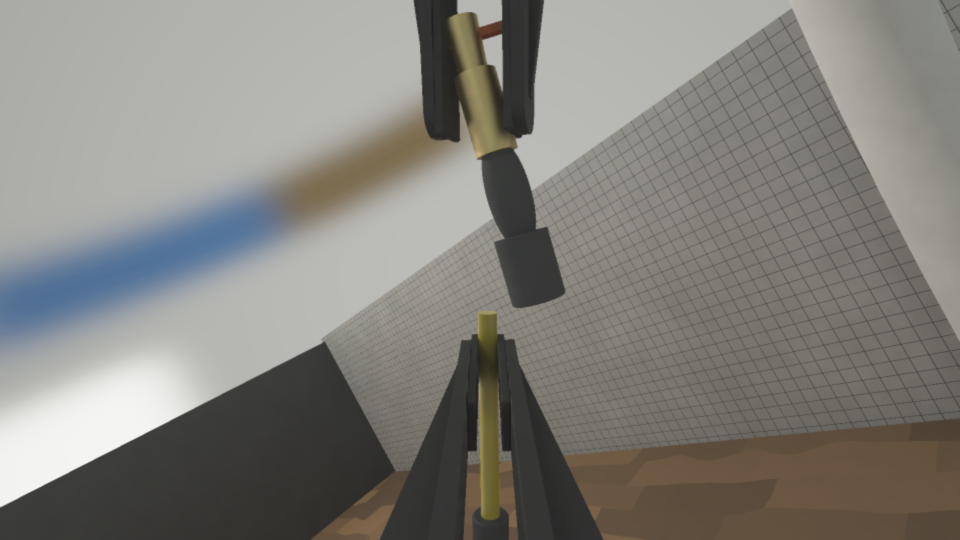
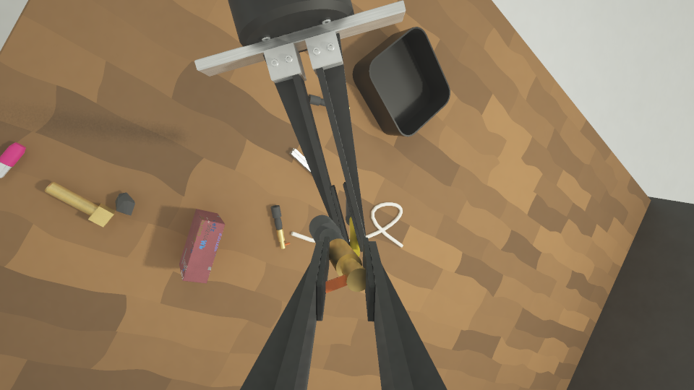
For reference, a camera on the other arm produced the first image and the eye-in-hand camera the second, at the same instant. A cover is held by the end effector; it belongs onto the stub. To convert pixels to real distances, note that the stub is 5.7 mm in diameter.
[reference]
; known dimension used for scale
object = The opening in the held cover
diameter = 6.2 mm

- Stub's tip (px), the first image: [487, 312]
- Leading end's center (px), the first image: [539, 299]
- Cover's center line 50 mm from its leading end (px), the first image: [482, 101]
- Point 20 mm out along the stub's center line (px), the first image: [486, 245]
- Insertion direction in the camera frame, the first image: [0.02, 0.99, 0.10]
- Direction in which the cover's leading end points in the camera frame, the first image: [0.28, 0.96, 0.08]
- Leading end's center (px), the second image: [321, 227]
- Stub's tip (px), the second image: [354, 254]
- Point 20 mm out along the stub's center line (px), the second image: [355, 269]
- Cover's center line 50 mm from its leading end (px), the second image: [344, 260]
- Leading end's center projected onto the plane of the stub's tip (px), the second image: [322, 222]
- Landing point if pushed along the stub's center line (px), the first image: [539, 329]
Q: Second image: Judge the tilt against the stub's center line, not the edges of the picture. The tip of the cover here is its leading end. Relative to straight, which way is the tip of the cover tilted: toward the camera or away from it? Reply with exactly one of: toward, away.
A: away
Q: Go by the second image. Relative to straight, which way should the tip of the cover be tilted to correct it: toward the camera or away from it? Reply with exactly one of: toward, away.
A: toward
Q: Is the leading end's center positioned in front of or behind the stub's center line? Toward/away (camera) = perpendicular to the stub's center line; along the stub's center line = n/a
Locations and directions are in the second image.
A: In front
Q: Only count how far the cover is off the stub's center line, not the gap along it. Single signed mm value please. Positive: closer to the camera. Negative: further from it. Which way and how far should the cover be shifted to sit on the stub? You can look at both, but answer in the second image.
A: -17.5
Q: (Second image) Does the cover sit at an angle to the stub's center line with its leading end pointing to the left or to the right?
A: Left
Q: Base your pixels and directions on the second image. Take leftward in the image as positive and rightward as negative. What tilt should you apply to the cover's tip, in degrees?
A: -15°
